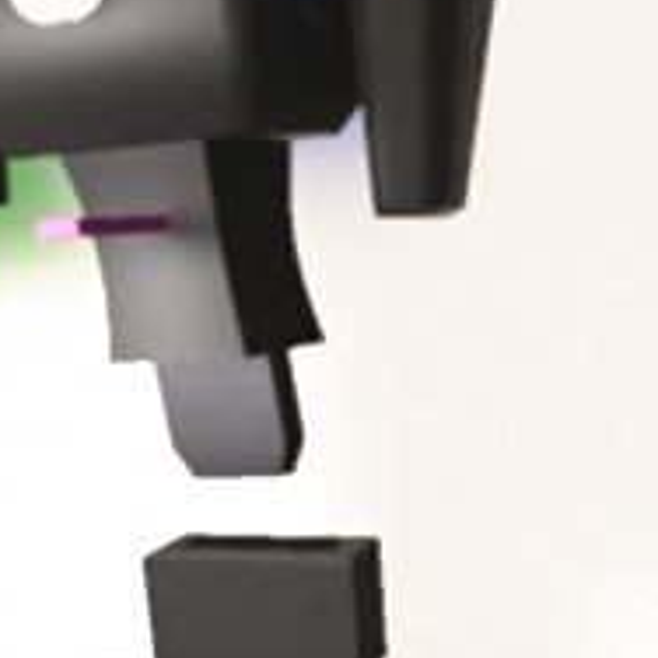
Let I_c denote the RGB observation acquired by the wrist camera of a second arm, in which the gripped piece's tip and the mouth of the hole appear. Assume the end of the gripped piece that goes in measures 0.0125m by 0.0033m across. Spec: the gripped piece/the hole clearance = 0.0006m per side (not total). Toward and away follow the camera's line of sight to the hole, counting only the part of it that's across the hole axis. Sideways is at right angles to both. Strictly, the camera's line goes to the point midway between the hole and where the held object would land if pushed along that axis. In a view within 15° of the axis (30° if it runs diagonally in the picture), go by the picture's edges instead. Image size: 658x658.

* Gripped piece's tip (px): [245, 477]
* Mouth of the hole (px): [263, 543]
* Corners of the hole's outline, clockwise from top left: [179, 547], [199, 536], [345, 540], [330, 551]
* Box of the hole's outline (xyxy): [179, 536, 345, 551]
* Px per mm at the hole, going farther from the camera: 2.5
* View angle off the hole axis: 77.0°
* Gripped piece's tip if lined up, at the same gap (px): [258, 480]
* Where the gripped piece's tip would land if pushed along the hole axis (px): [251, 540]
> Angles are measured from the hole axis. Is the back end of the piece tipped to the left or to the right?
left
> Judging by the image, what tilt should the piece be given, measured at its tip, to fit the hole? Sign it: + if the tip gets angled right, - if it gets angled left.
-5.7°
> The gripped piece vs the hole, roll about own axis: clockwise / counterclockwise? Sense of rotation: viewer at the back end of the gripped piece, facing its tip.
Clockwise
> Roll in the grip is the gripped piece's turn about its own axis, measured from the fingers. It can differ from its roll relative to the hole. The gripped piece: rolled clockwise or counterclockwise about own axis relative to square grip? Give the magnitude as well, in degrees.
16.0° clockwise
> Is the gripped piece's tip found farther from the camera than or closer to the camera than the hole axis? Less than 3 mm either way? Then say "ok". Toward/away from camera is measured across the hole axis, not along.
ok
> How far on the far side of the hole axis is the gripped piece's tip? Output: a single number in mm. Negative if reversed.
1.6
